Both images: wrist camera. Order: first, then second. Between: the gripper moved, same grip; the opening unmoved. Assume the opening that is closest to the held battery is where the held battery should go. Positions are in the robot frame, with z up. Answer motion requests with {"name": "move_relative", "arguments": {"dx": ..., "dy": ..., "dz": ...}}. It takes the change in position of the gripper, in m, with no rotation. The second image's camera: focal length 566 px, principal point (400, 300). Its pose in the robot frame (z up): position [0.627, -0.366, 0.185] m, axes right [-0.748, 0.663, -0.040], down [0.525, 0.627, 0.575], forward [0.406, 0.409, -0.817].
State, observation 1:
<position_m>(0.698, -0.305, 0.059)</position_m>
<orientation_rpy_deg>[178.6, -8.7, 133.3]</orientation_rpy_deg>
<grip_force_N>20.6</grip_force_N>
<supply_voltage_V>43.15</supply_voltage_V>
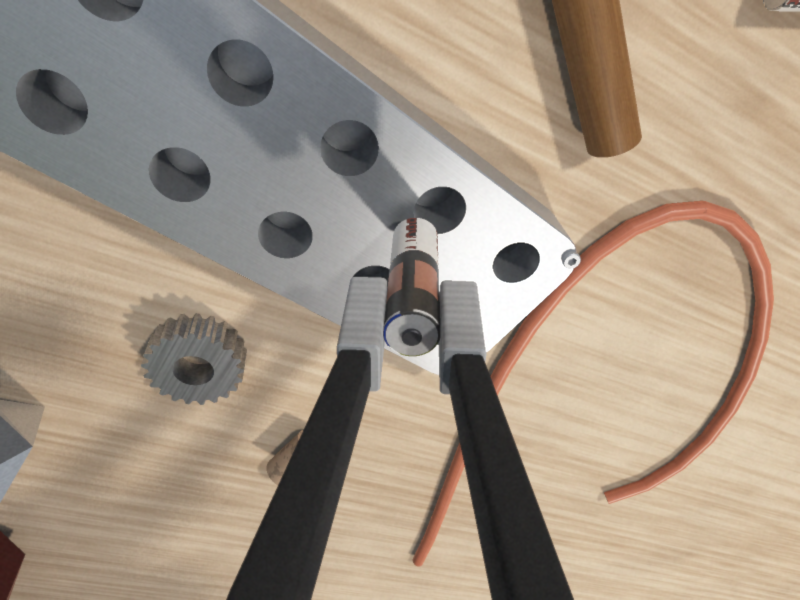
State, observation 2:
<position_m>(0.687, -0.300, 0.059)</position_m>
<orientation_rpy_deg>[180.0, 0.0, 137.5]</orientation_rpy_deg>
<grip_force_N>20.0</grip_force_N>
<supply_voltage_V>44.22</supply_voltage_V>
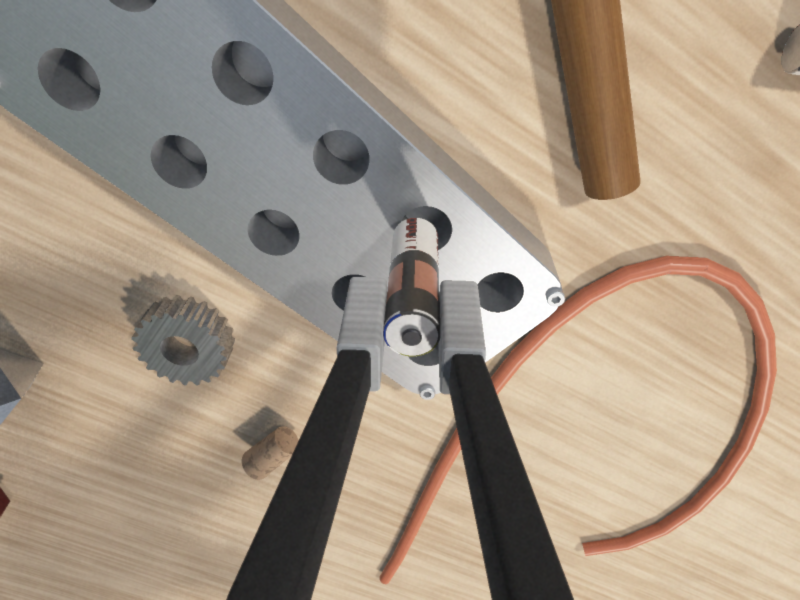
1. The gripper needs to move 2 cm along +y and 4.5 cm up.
{"name": "move_relative", "arguments": {"dx": 0.000, "dy": 0.020, "dz": 0.045}}

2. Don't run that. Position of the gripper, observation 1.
(0.698, -0.305, 0.059)
